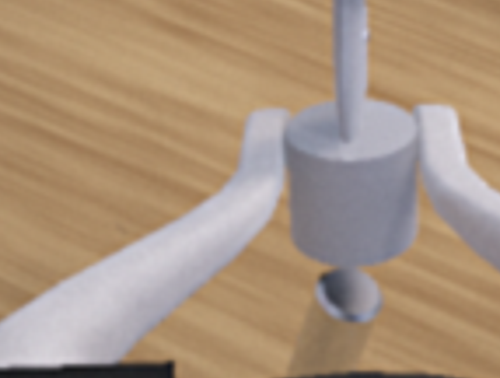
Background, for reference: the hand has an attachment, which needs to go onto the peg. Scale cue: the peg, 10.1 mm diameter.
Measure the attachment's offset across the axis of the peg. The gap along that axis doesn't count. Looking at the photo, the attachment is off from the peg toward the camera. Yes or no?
No

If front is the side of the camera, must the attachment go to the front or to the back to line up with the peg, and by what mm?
To the front, 4 mm.

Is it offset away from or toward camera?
Away

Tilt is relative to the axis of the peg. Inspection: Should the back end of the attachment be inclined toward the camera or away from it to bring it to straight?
The back end should be inclined 10° toward the camera.

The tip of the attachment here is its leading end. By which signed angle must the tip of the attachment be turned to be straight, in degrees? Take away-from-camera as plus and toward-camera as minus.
+10°

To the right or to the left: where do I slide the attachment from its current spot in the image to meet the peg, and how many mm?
To the right, 3 mm

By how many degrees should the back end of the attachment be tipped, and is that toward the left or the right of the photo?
18°, toward the right.

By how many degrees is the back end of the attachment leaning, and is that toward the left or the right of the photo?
18°, toward the left.

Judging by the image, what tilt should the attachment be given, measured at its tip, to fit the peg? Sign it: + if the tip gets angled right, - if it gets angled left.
-18°
